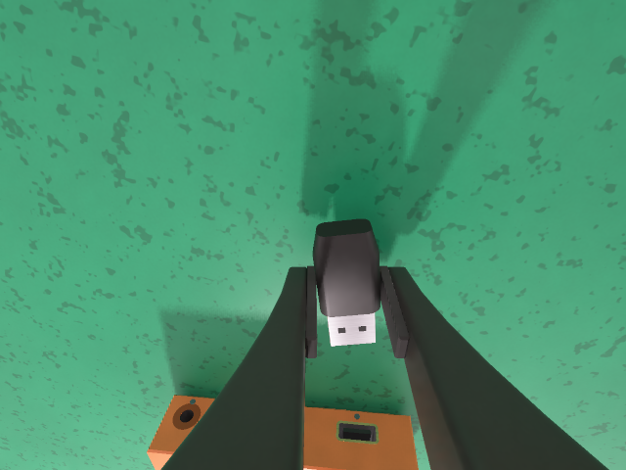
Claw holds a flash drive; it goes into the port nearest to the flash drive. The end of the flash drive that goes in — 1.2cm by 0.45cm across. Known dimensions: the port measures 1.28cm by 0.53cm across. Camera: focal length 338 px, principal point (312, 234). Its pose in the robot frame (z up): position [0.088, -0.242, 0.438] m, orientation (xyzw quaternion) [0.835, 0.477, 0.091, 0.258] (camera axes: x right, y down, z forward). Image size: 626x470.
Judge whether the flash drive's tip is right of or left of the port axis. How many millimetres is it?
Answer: Left, 4.4 mm
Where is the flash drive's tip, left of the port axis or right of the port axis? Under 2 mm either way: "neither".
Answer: Left
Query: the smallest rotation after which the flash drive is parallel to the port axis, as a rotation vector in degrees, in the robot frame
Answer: [0, 0, -7]
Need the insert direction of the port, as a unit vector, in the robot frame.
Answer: [0.85, -0.53, 0.00]
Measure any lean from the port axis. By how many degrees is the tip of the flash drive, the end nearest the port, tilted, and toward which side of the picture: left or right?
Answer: 6.7° to the right
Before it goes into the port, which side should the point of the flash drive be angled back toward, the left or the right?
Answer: It should be angled back toward the left.
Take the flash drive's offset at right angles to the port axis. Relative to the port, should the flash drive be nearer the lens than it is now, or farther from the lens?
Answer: Farther
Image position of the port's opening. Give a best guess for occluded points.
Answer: (357, 432)
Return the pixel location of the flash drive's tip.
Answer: (352, 338)
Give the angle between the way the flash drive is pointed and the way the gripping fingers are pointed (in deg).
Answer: 91.1°
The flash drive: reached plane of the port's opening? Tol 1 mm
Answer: No
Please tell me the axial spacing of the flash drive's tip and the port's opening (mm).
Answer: 47.4 mm
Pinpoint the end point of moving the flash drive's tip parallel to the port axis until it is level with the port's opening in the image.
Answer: (344, 434)
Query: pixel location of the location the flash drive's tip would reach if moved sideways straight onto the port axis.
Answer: (369, 336)
